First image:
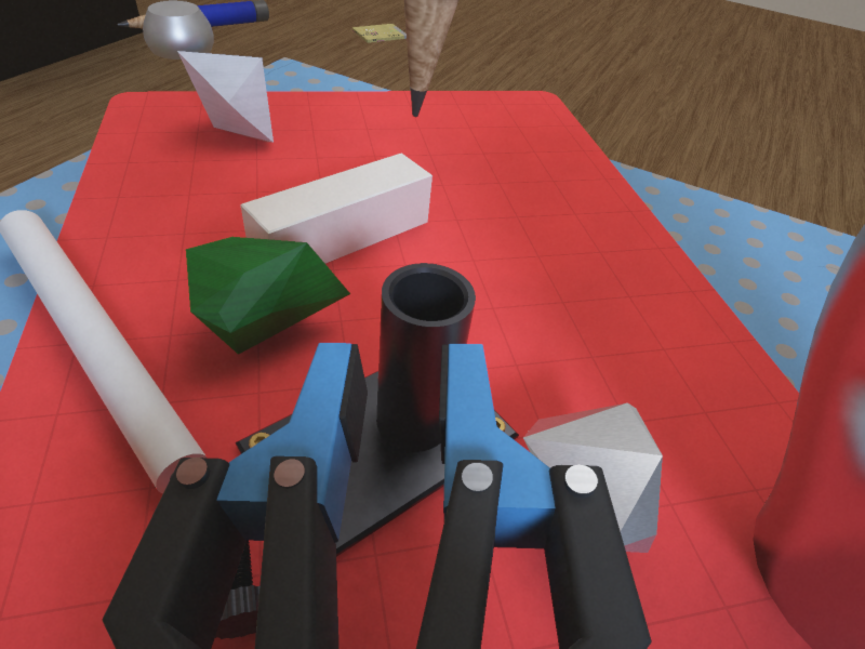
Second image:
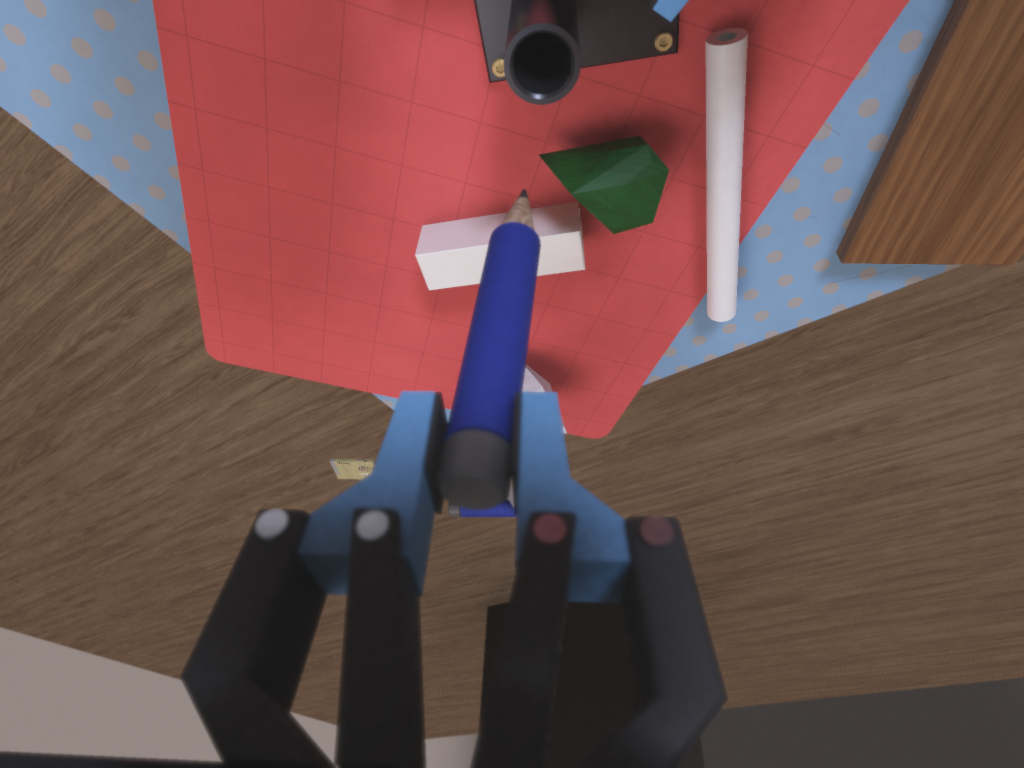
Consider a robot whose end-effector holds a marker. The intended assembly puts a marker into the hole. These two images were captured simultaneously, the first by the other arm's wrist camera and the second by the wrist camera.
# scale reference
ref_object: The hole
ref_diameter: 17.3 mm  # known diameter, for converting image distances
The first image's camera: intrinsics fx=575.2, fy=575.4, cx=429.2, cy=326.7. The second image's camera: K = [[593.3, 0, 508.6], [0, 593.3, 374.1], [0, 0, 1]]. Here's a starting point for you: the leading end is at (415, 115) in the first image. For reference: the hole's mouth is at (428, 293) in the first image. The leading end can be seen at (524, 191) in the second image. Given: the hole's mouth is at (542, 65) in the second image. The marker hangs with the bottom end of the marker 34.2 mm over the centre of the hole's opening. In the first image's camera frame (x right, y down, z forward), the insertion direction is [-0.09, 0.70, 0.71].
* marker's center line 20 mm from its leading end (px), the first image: (428, 17)
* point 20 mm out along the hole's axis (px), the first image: (436, 223)
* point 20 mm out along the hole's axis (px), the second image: (541, 95)
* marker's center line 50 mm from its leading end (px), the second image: (503, 311)
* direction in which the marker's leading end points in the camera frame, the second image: [0.11, -0.74, 0.66]
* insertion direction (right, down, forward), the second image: [0.05, -0.74, 0.67]
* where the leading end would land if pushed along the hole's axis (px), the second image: (527, 133)
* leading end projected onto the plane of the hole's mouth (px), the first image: (406, 241)

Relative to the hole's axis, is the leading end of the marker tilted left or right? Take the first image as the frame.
left

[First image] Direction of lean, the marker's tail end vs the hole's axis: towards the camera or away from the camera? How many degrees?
away, 2 degrees

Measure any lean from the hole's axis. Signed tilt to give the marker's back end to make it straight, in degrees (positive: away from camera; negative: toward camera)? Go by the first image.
-2°

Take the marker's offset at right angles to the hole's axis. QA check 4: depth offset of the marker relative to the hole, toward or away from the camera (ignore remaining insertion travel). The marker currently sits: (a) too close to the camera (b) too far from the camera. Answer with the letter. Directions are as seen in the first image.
b

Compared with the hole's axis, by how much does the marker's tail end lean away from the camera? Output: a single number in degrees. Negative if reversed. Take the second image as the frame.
0

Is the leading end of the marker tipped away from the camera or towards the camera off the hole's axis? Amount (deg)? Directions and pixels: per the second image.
0 degrees

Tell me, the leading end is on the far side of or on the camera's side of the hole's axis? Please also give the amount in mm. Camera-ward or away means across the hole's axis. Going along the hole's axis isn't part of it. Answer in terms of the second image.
far side, 20.3 mm

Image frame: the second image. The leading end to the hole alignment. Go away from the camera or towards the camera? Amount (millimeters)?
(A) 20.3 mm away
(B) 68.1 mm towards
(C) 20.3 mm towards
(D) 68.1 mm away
C
